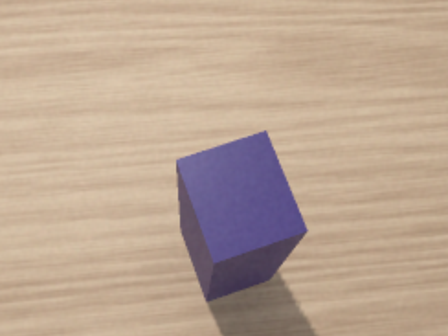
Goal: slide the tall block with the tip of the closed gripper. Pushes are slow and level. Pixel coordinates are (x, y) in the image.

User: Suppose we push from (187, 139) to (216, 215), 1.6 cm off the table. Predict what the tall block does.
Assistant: It slides along with almost no turn.
